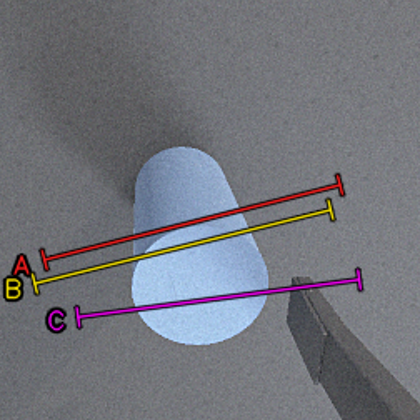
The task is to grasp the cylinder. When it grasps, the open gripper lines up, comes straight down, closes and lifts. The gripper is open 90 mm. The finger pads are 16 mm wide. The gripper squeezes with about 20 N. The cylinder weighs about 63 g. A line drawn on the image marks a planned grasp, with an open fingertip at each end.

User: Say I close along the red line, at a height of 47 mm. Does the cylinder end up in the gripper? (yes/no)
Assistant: yes
